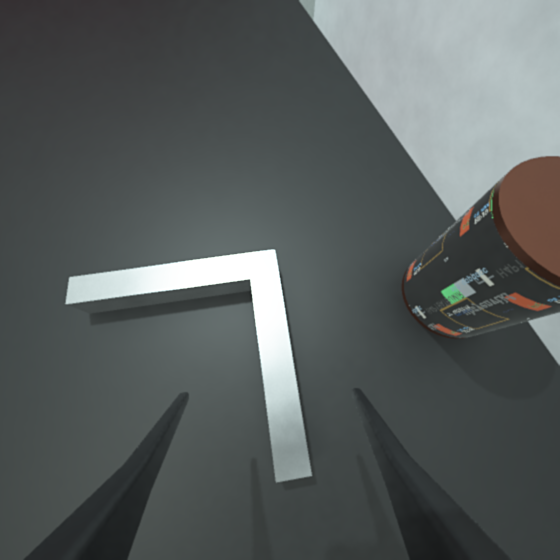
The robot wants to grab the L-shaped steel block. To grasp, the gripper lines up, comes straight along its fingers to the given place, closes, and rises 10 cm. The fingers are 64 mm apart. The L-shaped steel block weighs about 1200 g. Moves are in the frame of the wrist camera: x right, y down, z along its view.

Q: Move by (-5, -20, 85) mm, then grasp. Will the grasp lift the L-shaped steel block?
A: No

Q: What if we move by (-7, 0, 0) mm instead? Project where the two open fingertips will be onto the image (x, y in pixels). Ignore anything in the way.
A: (171, 395) and (334, 391)

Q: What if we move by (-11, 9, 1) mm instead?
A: (161, 417) and (322, 412)

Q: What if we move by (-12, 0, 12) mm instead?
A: (171, 384) and (317, 380)

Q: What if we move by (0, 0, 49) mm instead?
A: (217, 359) and (329, 356)

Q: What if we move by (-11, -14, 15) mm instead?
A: (175, 351) and (319, 347)

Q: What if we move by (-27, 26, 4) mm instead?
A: (124, 455) and (282, 450)

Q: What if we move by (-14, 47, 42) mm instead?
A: (187, 449) and (305, 445)
